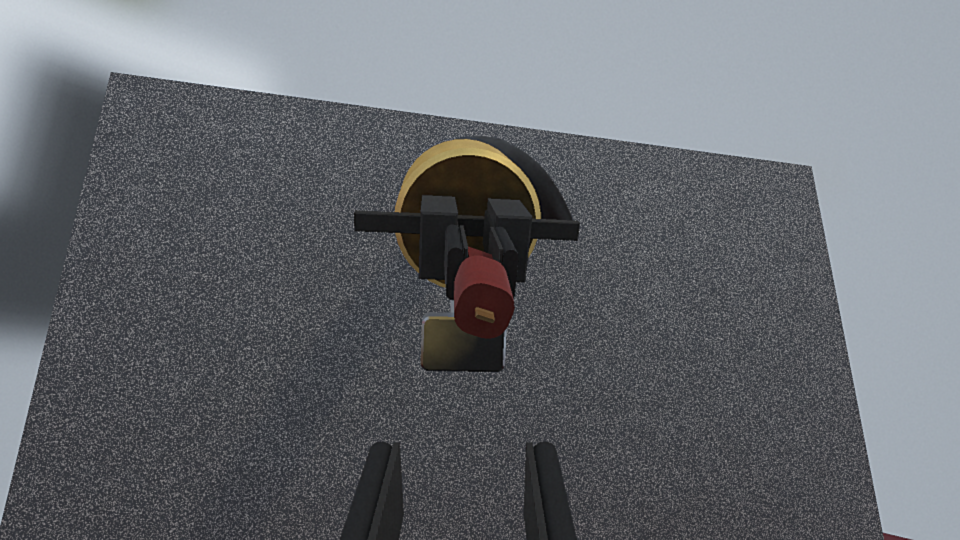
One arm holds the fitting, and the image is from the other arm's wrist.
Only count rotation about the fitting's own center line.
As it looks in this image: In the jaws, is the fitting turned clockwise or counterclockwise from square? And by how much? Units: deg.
16° clockwise

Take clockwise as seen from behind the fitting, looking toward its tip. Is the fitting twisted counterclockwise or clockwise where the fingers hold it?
Counterclockwise

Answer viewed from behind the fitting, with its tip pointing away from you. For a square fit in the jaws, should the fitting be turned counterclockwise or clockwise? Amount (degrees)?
16° clockwise
